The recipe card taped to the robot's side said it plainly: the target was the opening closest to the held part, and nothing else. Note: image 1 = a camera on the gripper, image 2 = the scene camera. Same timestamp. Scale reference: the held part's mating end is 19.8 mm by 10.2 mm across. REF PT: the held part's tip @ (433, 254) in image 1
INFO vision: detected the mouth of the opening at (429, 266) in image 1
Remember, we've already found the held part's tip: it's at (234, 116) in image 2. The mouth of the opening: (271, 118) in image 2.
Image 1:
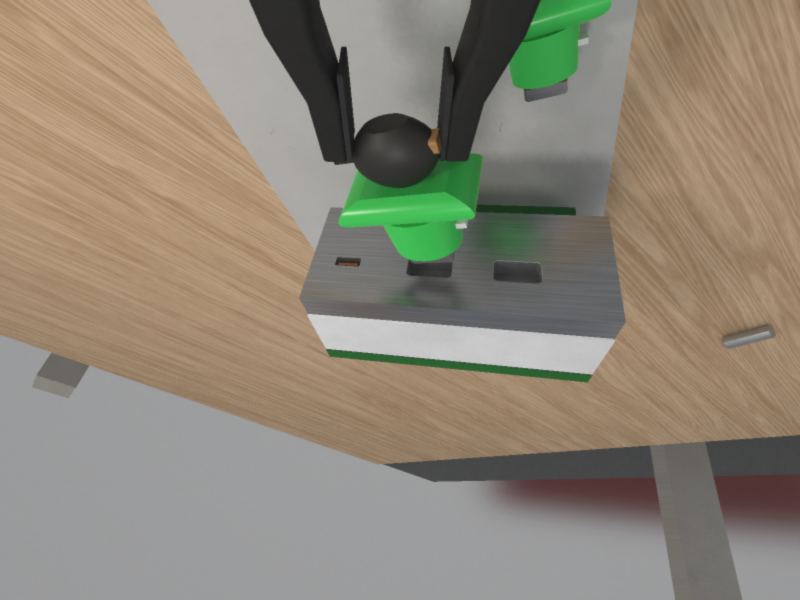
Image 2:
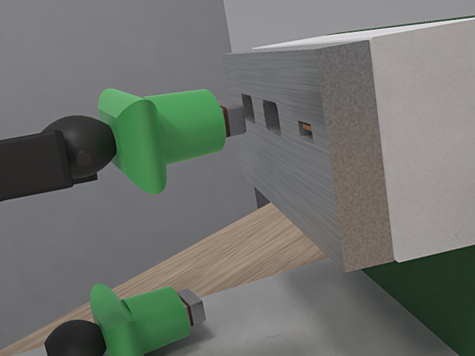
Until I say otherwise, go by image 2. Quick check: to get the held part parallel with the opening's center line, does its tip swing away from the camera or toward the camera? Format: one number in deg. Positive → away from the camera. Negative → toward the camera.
-11

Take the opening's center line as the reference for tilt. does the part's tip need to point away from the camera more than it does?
no

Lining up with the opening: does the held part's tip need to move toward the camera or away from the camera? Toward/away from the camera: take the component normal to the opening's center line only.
toward

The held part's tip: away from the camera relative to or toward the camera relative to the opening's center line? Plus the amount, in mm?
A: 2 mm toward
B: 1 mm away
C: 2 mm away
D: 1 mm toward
C

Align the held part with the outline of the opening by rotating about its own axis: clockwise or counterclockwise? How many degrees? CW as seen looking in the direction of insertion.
counterclockwise, 3°

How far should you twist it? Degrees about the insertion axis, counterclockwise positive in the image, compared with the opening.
+3

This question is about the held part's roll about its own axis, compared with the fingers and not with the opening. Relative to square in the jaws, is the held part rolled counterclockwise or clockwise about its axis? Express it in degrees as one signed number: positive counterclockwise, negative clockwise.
-12

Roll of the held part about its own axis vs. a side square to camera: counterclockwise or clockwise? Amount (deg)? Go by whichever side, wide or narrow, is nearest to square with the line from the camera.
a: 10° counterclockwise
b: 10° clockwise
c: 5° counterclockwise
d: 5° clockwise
b
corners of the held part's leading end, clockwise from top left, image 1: (415, 246), (455, 245), (453, 262), (412, 263)
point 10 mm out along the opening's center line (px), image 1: (428, 252)
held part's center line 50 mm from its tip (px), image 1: (400, 165)
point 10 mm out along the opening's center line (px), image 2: (244, 123)
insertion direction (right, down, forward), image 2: [0.97, -0.20, 0.15]
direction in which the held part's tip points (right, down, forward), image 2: [0.92, -0.21, 0.34]
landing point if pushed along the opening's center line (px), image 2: (268, 109)
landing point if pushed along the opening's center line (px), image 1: (434, 271)
